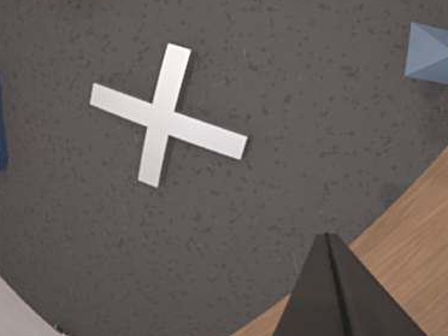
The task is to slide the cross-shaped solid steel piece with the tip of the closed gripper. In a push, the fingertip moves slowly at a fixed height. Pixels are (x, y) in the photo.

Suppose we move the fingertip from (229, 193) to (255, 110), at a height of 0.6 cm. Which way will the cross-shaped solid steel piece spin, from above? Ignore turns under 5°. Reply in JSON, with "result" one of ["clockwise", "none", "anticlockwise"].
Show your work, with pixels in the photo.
In the photo, it goes mostly up.
The center of mass is at (163, 118).
The push's line passes right of the center of mass.
Pushing up, right of the center of mass, turns it counterclockwise.
Answer: {"result": "anticlockwise"}
